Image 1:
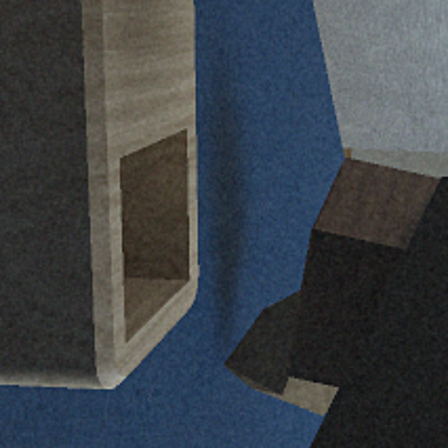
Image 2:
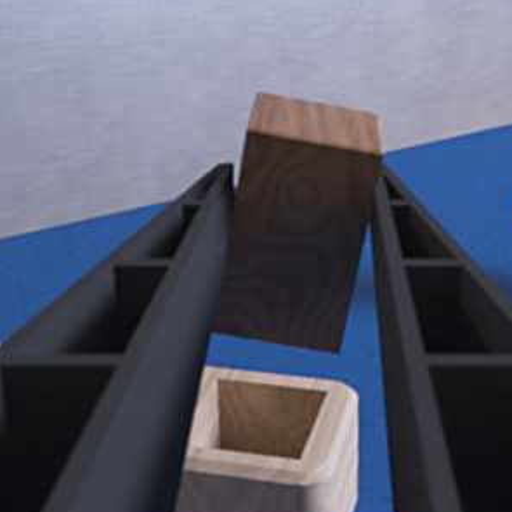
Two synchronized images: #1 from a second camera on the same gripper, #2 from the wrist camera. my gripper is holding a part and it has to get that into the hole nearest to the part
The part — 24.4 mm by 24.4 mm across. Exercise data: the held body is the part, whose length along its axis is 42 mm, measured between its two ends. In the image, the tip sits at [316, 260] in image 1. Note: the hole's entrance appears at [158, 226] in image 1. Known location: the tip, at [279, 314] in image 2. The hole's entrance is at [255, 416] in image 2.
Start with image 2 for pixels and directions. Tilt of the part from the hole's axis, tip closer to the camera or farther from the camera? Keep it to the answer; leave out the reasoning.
Farther
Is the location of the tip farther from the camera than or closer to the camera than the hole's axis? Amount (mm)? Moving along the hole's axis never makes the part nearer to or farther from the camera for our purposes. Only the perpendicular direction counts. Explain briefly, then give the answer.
Image 2: tip at [279, 314], hole at [255, 416]
Image 1: tip at [316, 260], hole at [158, 226]
Let g be the gap along the axis, d the offset away from image 2's camera, and s the offset to the right in image 2
s ≈ 5.4 mm
In image 2 it looks 19.6 mm out along the axis: 0.84 g + 0.54 d - 0.01 s = 19.6
In image 1 it looks 4.0 mm across the axis (down is positive): -0.55 d + 0.84 s = 4.0
Solving: g = 22.8 mm, d = 1.0 mm
=> 1.0 mm farther
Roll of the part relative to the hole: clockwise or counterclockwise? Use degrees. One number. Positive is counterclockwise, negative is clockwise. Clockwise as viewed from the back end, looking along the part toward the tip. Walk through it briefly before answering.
Across its tip, its midline runs from [221, 304] to [336, 324]
Matched to the hole, that would run from [224, 299] to [335, 330]
So it's rolled about 12° counterclockwise
=> 12
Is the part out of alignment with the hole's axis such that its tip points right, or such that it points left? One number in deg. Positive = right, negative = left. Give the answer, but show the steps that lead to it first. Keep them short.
Tip at [279, 314]
30 mm back along its center line: [305, 177]
If it were straight, that would be at [276, 173]
The difference has a component of 29.1 px right
At about 5.25 px/mm, that's 29.1 / 5.25 = 5.5 mm
Its back end leans asin(5.5 / 30) = 11° that way, so its tip points left
=> -11
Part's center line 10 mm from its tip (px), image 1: [380, 274]
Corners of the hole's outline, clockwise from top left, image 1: [119, 158], [187, 128], [189, 280], [125, 344]
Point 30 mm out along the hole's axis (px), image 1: [361, 235]
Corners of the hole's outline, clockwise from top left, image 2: [216, 378], [328, 390], [300, 460], [175, 444]
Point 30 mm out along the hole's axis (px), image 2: [251, 284]
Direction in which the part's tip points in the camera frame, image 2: [-0.19, 0.92, 0.34]
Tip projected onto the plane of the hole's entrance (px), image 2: [281, 412]
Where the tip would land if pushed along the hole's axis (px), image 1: [165, 253]
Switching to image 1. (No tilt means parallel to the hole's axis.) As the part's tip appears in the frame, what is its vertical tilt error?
Tip tilted up
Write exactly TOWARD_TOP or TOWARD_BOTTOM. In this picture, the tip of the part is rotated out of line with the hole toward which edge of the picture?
TOWARD_TOP
